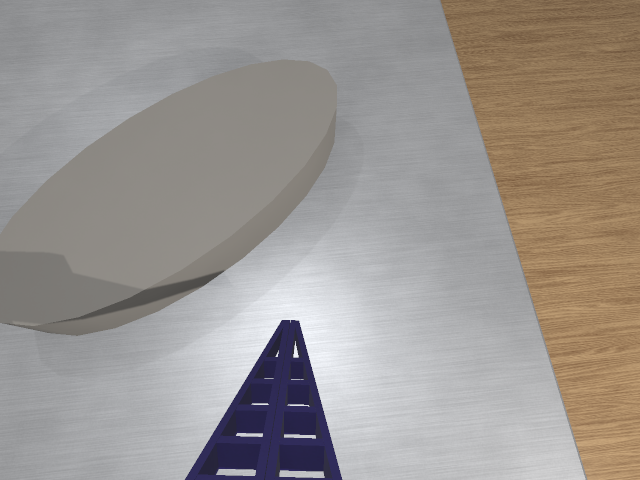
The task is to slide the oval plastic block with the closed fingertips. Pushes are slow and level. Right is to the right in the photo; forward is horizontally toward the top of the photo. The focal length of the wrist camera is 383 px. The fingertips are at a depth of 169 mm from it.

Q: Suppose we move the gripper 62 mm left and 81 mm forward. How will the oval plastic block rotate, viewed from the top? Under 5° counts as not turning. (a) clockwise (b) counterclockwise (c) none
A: c

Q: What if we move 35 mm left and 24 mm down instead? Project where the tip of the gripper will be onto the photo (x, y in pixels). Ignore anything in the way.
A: (223, 334)

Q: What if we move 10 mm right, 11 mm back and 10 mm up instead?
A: (312, 350)
